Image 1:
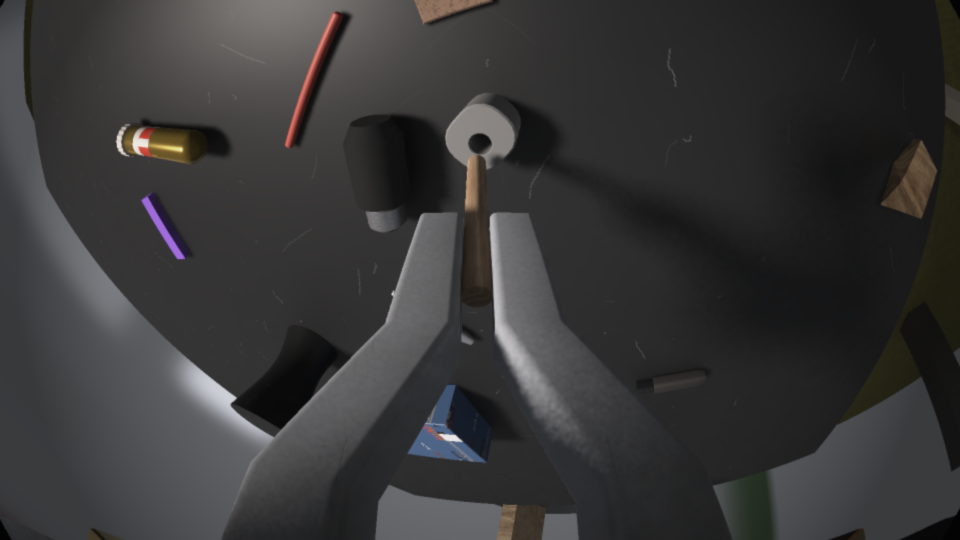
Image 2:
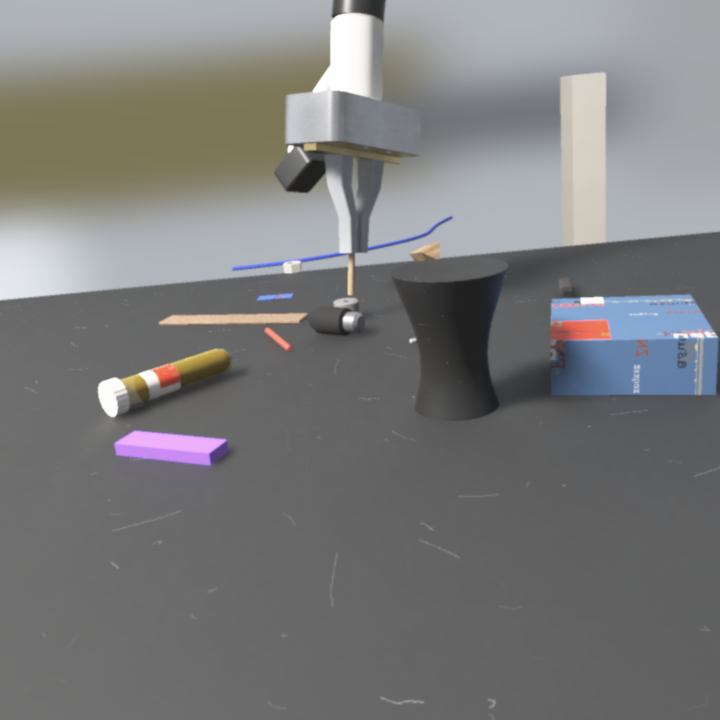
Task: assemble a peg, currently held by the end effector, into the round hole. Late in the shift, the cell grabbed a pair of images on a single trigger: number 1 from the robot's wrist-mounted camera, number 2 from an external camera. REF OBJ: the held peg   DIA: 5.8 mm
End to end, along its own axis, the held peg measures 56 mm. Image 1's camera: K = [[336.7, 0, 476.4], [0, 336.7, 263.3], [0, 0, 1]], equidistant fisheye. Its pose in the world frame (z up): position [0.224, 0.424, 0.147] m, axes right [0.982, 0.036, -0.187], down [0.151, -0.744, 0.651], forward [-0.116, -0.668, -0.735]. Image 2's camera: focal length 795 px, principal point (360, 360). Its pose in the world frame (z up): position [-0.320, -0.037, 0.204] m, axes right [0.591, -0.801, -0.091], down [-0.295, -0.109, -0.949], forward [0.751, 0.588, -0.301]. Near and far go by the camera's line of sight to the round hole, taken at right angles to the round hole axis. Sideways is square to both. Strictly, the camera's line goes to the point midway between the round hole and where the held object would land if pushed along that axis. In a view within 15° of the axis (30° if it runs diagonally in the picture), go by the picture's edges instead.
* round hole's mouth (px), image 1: (480, 144)
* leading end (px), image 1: (476, 163)
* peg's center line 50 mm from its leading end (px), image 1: (476, 272)
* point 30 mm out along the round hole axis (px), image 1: (458, 187)
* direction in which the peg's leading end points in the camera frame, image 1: [0.00, -0.67, 0.75]
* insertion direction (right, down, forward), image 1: [0.19, -0.65, 0.74]
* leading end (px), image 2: (351, 294)
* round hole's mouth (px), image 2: (347, 301)
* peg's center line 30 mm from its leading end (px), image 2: (351, 259)
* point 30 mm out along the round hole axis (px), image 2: (344, 267)
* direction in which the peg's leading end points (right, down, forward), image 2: [-0.02, 0.99, 0.15]
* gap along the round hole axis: 6 mm
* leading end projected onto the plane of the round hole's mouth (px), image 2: (351, 301)
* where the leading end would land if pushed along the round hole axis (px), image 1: (480, 156)
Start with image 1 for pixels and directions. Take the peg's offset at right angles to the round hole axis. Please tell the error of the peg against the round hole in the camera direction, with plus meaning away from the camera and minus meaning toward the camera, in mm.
+4 mm
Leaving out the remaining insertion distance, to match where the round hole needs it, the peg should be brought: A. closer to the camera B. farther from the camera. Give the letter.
A
